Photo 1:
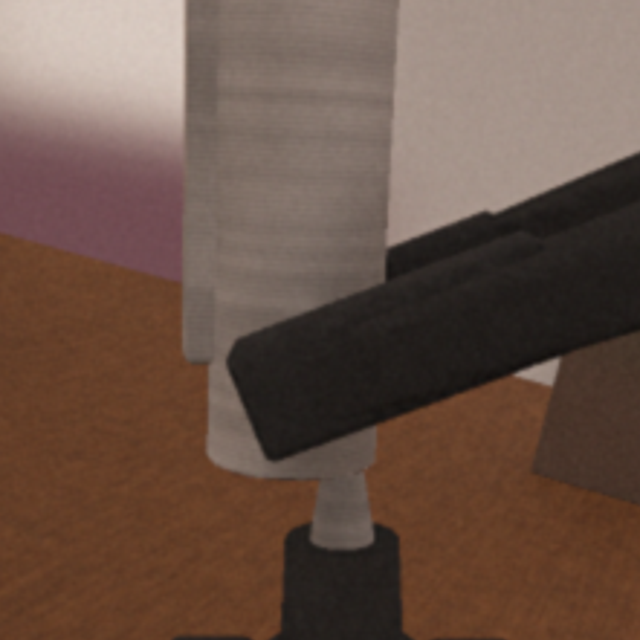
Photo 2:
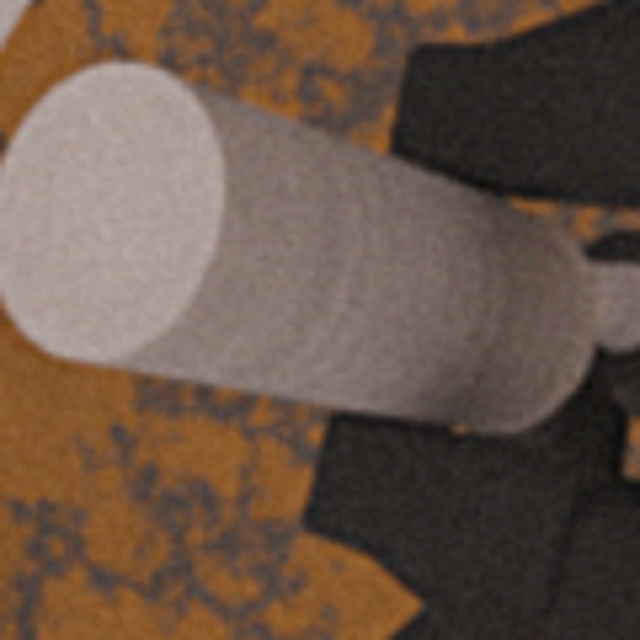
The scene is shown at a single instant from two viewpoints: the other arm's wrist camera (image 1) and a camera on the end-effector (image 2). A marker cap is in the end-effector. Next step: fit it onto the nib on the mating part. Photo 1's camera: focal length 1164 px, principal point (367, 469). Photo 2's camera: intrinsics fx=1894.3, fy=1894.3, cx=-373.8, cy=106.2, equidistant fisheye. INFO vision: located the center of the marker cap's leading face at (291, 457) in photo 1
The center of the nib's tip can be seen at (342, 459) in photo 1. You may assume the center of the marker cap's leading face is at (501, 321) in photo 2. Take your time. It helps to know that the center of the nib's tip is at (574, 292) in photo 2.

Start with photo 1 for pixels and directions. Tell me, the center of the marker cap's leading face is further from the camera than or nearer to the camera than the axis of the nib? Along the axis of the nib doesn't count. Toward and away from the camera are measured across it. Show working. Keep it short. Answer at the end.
Photo 1: leading end at (291, 457), nib at (342, 459)
Photo 2: leading end at (501, 321), nib at (574, 292)
Let g be the gap along the axis, d the offset away from photo 1's camera, and s the offset to the right in photo 1
s ≈ -5.0 mm
In photo 1 it looks 0.2 mm out along the axis: 0.96 g + 0.28 d + 0.01 s = 0.2
In photo 2 it looks 3.5 mm across the axis (down is positive): -0.99 d - 0.11 s = 3.5
Solving: g = 1.1 mm, d = -3.0 mm
So: nearer
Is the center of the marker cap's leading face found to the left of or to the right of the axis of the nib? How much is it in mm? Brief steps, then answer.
Leading end at (291, 457), nib at (342, 459)
Gap along the axis ≈ 1.1 mm
Pushed straight on, it lands at (291, 468)
Its miss has a component of 50.8 px to the left
Scale that way ≈ 10.16 px/mm
Offset = 50.8 / 10.16 = 5.0 mm
So: 5.0 mm left
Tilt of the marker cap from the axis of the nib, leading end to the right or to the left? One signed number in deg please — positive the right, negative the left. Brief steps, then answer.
Leading end at (291, 457)
30 mm back along its center line: (301, 135)
If it were straight, that would be at (289, 135)
The difference has a component of 12.8 px to the right
At about 11.19 px/mm, that's 12.8 / 11.19 = 1.1 mm
Its tail end leans asin(1.1 / 30) = 2° that way, so its leading end points to the left
So: -2
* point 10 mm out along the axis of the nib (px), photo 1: (343, 360)
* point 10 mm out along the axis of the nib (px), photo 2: (508, 272)
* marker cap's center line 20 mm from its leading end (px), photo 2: (363, 283)
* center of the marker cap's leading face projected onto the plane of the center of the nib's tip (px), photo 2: (508, 323)
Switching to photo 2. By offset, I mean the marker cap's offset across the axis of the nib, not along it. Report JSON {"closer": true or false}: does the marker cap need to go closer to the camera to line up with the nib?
{"closer": true}
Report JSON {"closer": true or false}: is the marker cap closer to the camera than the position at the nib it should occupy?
{"closer": false}
